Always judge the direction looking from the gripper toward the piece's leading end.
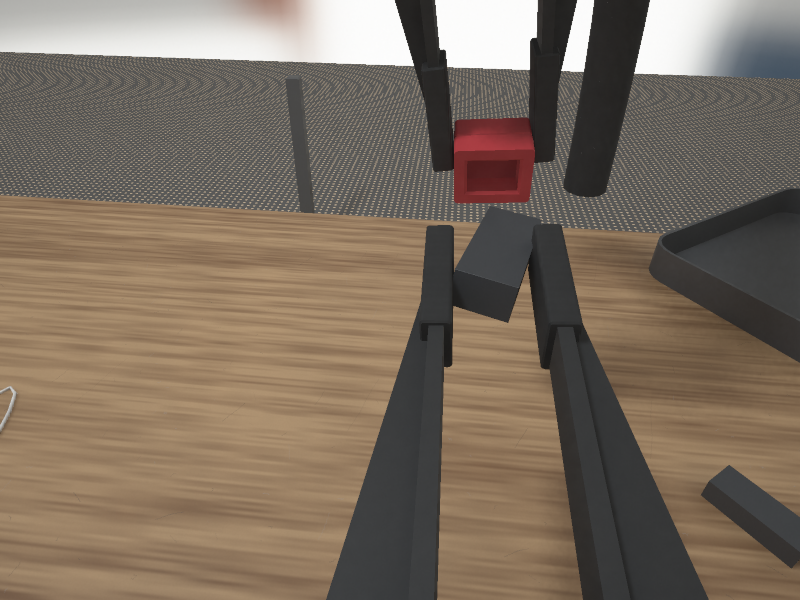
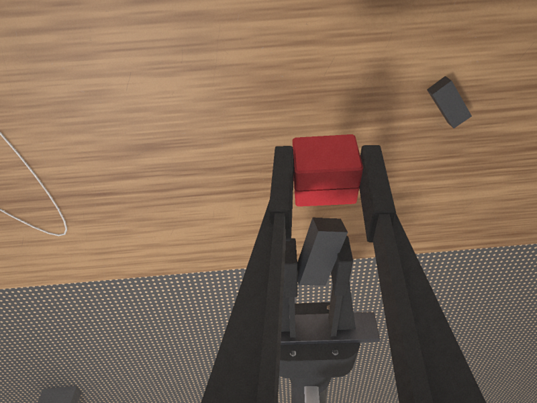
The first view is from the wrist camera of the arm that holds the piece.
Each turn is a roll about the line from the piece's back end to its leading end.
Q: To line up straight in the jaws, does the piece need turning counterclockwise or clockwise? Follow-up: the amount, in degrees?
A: Counterclockwise, 10°
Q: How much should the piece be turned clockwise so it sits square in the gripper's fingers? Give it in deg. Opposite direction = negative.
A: -10
